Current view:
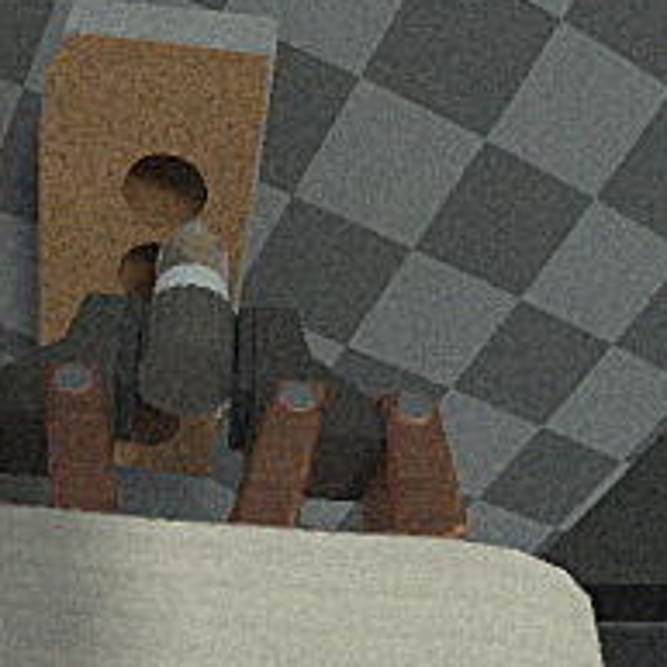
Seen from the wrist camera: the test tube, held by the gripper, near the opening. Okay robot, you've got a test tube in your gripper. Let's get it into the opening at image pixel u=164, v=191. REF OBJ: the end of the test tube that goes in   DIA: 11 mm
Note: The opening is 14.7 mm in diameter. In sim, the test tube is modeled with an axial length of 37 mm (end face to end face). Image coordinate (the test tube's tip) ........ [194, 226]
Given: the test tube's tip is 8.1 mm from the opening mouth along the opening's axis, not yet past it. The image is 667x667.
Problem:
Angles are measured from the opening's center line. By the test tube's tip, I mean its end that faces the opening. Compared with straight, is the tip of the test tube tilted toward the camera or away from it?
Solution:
The tip is tilted 2° toward the camera.
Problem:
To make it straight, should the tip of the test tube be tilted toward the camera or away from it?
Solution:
The tip should be tilted 2° away from the camera.
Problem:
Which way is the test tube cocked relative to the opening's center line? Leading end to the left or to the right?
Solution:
left
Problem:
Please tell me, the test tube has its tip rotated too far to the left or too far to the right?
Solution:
Too far to the left.
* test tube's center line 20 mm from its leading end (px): [190, 300]
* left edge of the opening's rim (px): [123, 181]
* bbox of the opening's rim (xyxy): [122, 153, 207, 228]
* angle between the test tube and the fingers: 3 deg
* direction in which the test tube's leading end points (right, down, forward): [0.09, -0.67, 0.74]
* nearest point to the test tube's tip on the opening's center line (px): [158, 214]
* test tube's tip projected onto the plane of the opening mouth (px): [199, 203]
